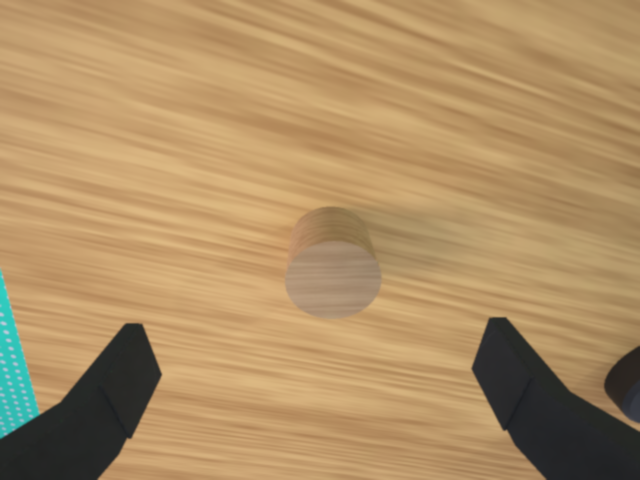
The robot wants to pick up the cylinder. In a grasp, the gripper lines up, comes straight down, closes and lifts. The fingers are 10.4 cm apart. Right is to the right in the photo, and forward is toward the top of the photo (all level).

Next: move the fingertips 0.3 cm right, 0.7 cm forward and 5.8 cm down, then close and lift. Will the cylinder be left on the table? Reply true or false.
false
